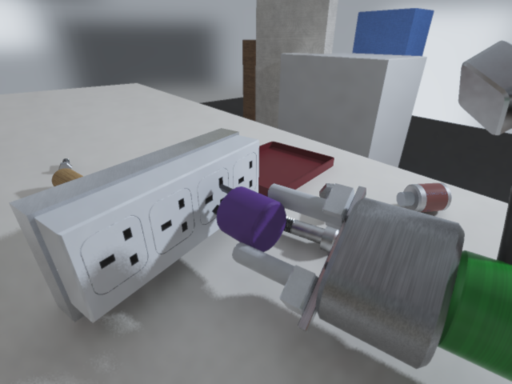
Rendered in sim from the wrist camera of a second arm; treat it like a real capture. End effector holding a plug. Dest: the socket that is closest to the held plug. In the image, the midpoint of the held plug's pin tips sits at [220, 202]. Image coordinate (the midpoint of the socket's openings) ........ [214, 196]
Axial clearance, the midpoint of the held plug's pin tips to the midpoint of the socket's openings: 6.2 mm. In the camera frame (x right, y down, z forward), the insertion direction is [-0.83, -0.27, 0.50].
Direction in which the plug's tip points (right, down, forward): [-0.73, -0.32, 0.60]
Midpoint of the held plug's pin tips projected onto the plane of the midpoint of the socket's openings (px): [215, 200]
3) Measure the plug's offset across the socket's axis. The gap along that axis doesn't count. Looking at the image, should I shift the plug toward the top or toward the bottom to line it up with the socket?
Shift it toward the top of the image.
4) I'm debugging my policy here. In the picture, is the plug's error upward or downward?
Downward
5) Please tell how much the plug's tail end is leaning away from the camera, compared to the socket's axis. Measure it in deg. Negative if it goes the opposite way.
-7
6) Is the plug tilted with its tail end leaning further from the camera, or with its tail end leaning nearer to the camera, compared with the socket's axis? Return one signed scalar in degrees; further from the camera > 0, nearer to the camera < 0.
-7
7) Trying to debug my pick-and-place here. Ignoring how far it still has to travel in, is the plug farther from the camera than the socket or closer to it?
Farther
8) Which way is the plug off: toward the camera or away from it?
Away from the camera, 2.8 mm.
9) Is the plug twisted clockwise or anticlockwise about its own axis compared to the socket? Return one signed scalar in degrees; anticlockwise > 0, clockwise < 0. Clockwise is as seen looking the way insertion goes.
31
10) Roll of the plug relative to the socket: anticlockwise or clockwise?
Anticlockwise
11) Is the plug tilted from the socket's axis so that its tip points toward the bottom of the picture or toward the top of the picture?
Up
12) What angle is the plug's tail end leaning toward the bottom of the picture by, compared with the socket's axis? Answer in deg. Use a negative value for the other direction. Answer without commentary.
5
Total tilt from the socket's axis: 9°
